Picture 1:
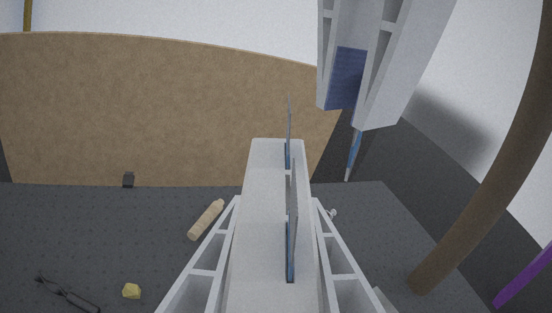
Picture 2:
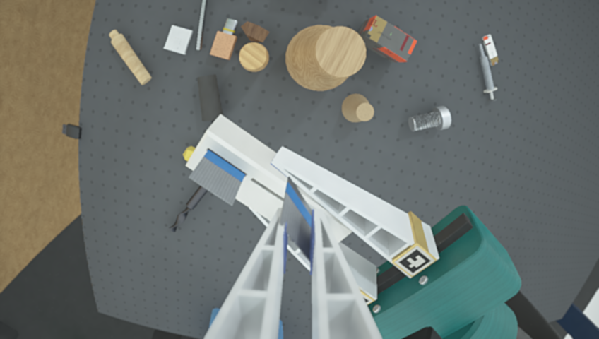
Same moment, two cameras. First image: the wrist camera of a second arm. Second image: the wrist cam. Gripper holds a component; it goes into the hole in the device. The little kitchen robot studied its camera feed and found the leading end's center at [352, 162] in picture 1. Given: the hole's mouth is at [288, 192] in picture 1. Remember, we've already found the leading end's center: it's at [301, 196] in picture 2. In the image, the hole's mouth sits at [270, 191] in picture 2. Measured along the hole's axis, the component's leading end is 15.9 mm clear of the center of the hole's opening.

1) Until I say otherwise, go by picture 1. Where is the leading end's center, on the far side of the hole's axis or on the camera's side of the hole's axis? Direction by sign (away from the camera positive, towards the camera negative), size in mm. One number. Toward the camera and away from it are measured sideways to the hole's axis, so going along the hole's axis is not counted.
-2.5
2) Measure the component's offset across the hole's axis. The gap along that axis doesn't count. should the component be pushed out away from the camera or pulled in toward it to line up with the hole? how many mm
pushed out away from the camera, 2.5 mm
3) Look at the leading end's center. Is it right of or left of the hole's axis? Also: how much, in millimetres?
18.1 mm right
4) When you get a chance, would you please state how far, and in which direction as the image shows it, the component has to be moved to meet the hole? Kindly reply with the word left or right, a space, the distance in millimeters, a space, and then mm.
left 18.1 mm
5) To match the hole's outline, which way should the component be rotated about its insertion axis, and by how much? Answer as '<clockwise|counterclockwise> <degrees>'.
counterclockwise 23
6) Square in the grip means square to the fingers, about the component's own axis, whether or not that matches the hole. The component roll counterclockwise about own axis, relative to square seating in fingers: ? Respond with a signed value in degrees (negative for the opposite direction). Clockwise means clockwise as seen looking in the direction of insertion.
31
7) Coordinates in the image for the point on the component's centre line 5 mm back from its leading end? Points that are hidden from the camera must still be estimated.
[355, 146]
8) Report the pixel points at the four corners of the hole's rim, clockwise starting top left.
[285, 173], [290, 173], [291, 214], [285, 214]
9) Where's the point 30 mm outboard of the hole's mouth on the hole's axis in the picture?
[293, 104]
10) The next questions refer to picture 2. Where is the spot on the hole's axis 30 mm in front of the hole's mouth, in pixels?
[257, 238]
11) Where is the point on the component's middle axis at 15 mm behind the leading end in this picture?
[298, 221]
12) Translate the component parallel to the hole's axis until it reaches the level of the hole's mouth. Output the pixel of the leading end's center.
[304, 173]
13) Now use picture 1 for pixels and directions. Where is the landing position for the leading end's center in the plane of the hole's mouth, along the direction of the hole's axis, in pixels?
[343, 204]
